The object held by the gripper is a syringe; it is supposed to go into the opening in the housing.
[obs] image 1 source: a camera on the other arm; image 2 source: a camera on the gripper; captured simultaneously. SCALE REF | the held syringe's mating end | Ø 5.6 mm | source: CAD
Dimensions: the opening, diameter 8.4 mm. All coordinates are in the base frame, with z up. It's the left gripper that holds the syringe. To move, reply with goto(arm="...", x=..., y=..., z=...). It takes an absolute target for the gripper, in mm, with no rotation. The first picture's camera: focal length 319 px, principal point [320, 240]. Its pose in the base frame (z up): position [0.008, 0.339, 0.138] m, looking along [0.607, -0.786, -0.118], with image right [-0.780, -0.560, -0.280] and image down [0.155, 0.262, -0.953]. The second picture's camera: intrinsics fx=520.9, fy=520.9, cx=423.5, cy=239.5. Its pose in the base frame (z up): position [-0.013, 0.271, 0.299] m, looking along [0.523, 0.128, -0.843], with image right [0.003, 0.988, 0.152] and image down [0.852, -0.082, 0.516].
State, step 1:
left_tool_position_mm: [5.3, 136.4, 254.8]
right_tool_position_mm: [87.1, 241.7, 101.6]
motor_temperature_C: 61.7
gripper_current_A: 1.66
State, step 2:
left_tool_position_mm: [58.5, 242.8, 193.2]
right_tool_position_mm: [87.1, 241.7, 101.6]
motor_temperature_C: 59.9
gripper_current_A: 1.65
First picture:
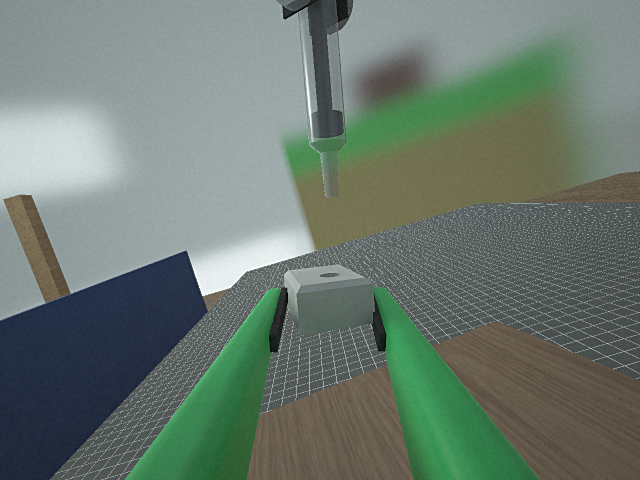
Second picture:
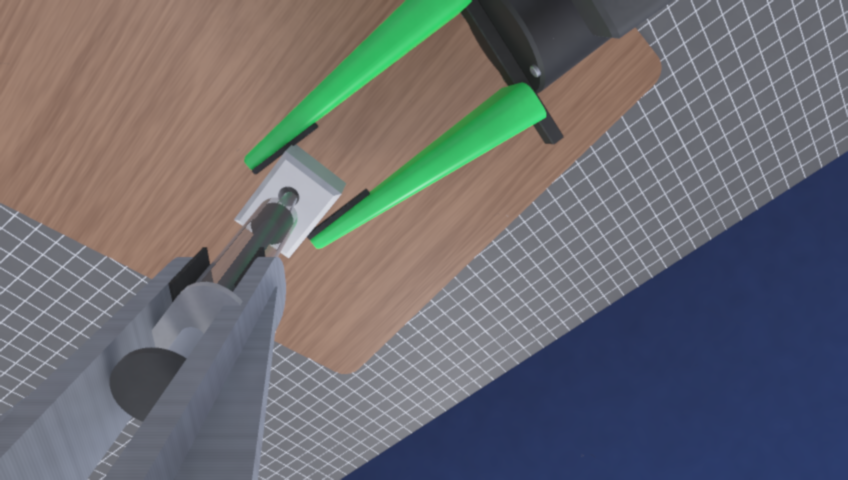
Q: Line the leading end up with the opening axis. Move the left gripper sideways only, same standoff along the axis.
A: goto(arm="left", x=67.4, y=234.5, z=193.2)

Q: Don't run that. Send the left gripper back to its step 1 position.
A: goto(arm="left", x=5.3, y=136.4, z=254.8)

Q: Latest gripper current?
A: 1.65 A
